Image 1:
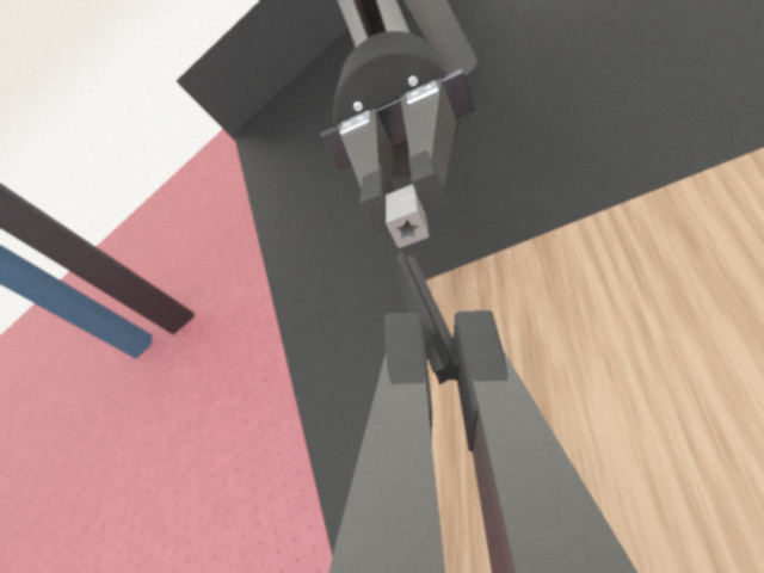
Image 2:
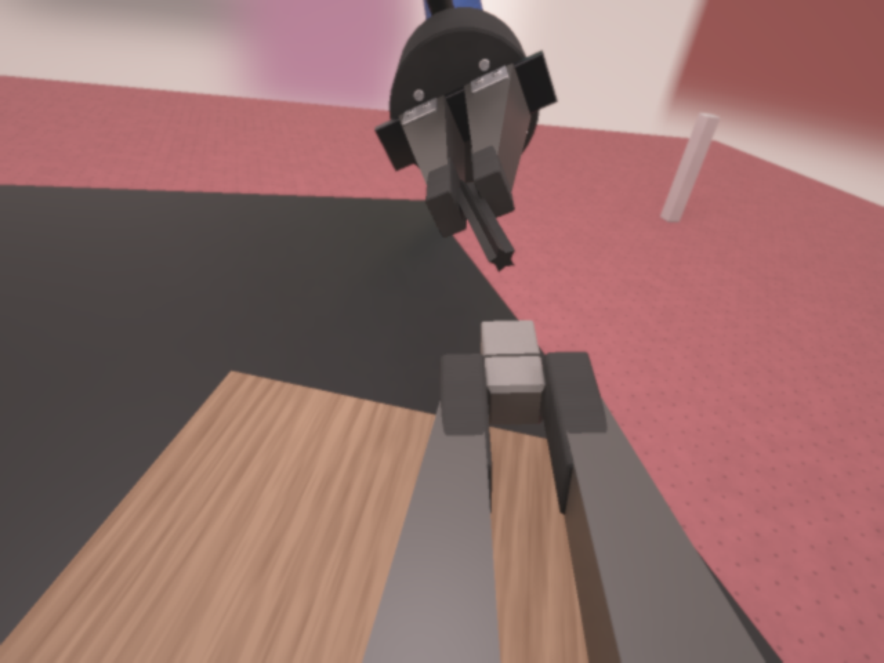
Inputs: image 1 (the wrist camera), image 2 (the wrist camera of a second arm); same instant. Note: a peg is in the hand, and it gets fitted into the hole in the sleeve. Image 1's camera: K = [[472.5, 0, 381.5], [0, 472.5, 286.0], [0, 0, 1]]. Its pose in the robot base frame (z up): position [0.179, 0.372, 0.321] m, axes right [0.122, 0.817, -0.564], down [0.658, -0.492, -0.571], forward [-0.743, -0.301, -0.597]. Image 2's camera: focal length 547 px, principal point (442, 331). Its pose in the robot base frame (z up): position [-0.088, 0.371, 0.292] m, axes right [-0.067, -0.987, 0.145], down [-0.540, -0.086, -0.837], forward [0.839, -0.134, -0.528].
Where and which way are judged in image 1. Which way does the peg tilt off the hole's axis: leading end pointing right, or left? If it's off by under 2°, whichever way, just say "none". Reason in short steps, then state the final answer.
Leading end at (401, 262)
50 mm back along its center line: (446, 365)
If it were straight, that would be at (409, 376)
The difference has a component of 37.8 px right
At about 4.0 px/mm, that's 37.8 / 4.0 = 9.4 mm
Its back end leans asin(9.4 / 50) = 11° that way, so its leading end points left
So: left

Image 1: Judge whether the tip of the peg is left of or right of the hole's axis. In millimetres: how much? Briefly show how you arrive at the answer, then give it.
Leading end at (401, 262), hole at (407, 229)
Gap along the axis ≈ 29.4 mm
Pushed straight in, it lands at (398, 218)
Its miss has a component of 8.0 px left
Scale that way ≈ 2.58 px/mm
Offset = 8.0 / 2.58 = 3.1 mm
So: 3.1 mm left

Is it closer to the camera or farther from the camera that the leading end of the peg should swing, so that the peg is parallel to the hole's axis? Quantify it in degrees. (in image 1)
2° closer

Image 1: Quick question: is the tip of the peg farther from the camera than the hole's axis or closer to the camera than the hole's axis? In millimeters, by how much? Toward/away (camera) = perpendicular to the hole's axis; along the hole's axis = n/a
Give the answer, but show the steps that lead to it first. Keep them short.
Image 1: leading end at (401, 262), hole at (407, 229)
Image 2: leading end at (503, 260), hole at (506, 340)
Let g be the gap along the axis, d the offset away from image 1's camera, and s the offset to the right in image 1
s ≈ -3.1 mm
In image 1 it looks 10.5 mm out along the axis: 0.52 g + 0.85 d + 0.01 s = 10.5
In image 2 it looks 23.6 mm out along the axis: 0.65 g - 0.75 d - 0.15 s = 23.6
Solving: g = 29.2 mm, d = -5.5 mm
So: 5.5 mm closer

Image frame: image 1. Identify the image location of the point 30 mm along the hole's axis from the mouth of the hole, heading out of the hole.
(411, 275)

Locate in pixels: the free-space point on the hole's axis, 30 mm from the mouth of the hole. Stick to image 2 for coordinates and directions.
(498, 276)

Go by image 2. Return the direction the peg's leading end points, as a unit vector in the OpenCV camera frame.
[0.18, 0.60, -0.78]

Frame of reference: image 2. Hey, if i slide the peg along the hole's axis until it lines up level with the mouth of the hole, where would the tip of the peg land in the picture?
(512, 321)

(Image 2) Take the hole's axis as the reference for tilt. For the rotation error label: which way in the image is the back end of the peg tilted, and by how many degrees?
Left, 11°

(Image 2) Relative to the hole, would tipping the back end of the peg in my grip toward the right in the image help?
Yes
